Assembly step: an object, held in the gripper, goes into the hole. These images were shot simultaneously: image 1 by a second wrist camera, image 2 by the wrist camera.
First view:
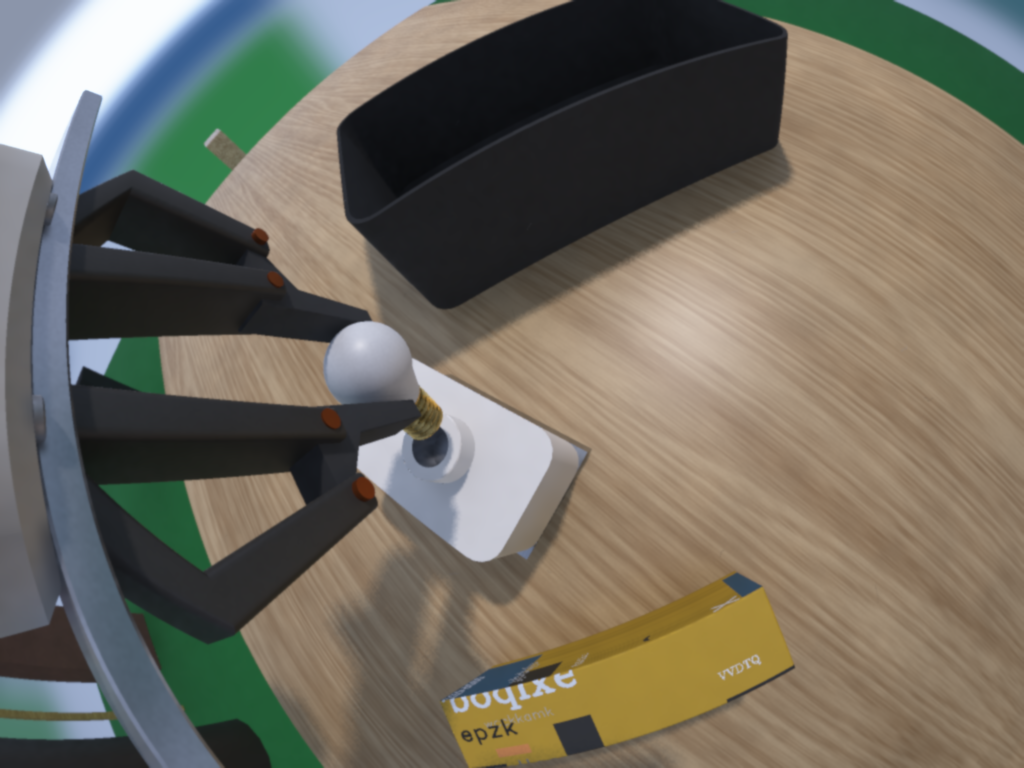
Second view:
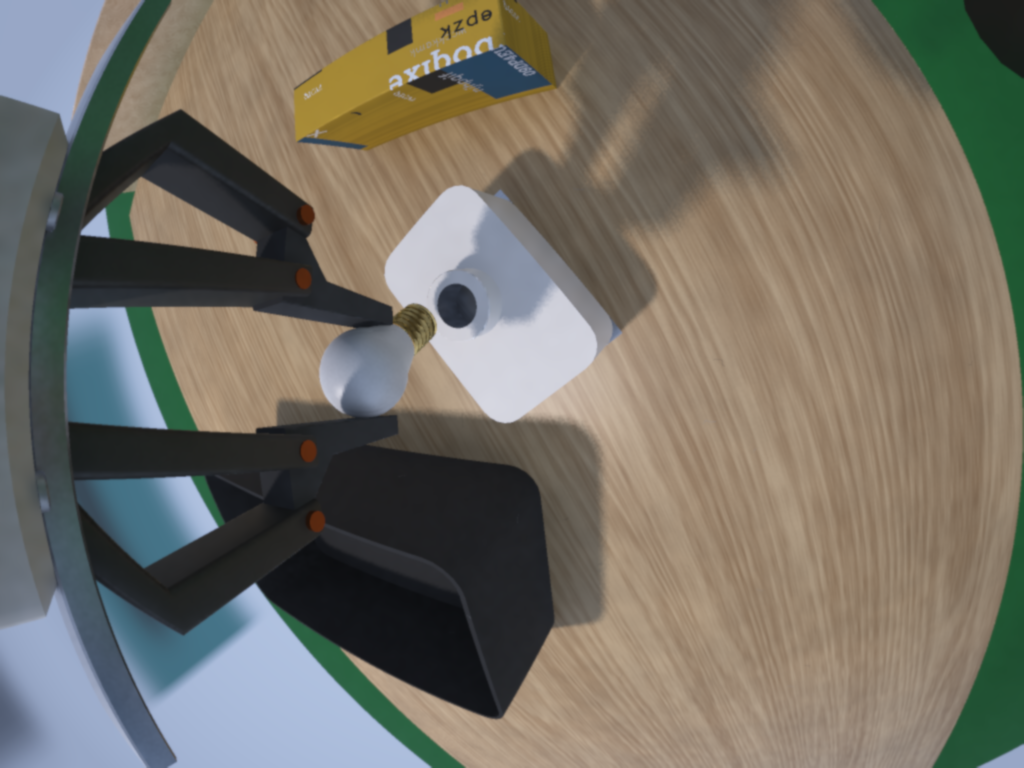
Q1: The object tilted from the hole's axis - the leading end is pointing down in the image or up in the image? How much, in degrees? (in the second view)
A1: Up, 19 deg
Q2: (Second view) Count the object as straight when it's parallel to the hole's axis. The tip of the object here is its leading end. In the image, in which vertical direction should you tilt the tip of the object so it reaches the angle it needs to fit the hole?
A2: Down
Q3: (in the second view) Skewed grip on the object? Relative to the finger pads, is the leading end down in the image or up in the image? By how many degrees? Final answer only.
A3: Up, 35 deg
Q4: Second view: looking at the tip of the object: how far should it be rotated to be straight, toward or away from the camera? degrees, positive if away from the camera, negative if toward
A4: +7°
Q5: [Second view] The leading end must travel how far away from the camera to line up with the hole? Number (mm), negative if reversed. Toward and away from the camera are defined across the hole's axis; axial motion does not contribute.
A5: -8.1
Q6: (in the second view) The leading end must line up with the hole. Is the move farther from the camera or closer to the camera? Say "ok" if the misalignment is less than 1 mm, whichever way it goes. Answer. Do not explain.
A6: Closer
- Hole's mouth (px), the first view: x=429, y=445
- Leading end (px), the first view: x=426, y=422
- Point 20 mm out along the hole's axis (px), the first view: x=394, y=436
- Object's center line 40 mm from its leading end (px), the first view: x=344, y=344
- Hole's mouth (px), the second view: x=456, y=306
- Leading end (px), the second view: x=420, y=321
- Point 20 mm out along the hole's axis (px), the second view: x=424, y=313
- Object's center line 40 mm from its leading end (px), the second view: x=341, y=394
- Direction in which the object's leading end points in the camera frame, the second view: [0.38, -0.58, 0.72]
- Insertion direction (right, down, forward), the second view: [0.36, -0.27, 0.89]
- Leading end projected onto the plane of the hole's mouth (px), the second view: x=438, y=316
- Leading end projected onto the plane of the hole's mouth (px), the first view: x=444, y=428
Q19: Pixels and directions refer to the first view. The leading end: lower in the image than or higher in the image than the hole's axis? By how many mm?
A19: Higher, 7.3 mm
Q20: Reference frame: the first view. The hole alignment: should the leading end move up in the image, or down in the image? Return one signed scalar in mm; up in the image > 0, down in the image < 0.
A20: -7.3
